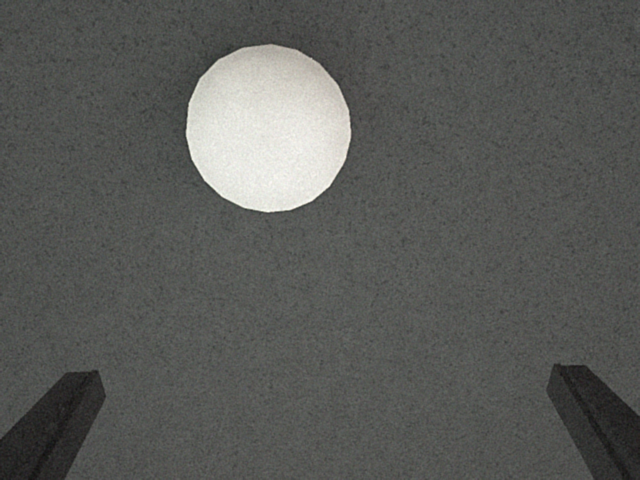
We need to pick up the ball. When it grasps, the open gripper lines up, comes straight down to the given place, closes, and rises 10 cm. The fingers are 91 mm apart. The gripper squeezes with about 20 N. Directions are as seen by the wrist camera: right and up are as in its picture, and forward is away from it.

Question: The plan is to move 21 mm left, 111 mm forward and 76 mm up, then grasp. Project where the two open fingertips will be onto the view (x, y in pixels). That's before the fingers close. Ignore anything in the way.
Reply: (167, 132) and (379, 128)

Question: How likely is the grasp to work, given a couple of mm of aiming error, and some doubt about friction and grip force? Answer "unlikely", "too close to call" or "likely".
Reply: likely
